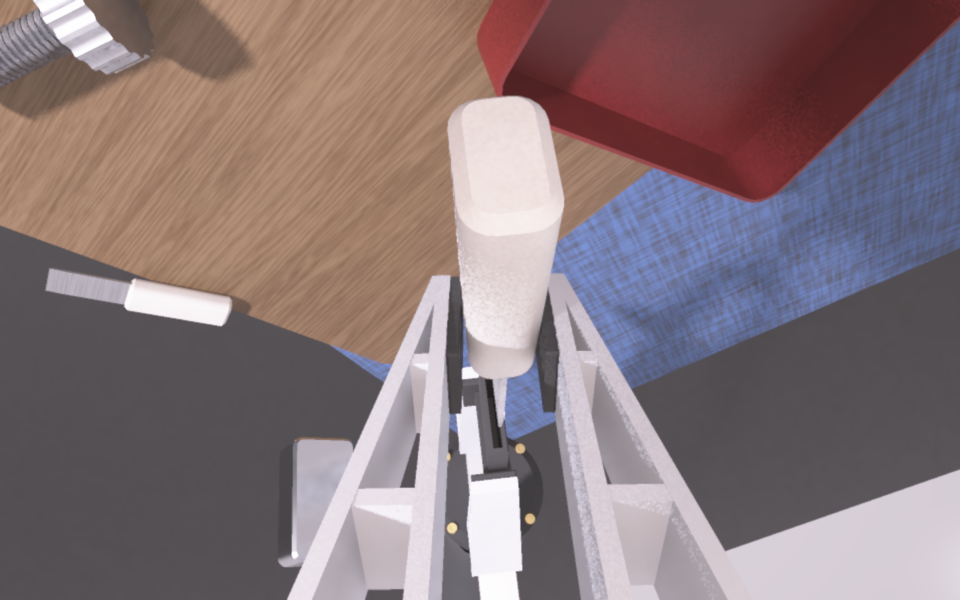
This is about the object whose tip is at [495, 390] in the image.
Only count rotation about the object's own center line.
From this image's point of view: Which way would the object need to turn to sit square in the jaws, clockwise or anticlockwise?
clockwise
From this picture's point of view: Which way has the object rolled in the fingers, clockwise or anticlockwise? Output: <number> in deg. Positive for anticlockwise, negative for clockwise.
6
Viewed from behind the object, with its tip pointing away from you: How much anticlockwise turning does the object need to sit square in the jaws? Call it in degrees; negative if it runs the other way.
-6
